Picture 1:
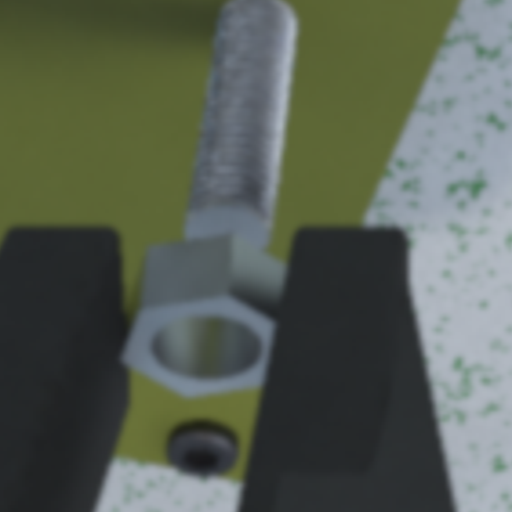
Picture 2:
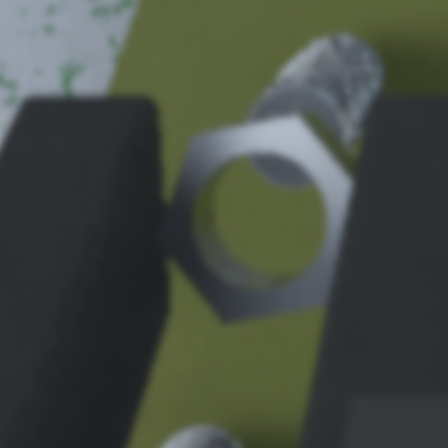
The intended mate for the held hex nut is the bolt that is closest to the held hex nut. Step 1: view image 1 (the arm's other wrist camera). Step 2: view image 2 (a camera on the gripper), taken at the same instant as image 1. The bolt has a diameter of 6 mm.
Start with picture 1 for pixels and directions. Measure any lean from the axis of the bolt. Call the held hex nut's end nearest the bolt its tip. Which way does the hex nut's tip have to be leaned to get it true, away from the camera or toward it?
Away
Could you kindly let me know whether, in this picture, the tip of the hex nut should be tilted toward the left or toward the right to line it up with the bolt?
The tip should be tilted toward the right.
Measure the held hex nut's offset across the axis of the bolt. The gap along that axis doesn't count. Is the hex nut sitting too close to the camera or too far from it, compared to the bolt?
Too close
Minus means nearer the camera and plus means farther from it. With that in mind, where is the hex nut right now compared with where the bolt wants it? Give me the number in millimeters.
-2.6 mm
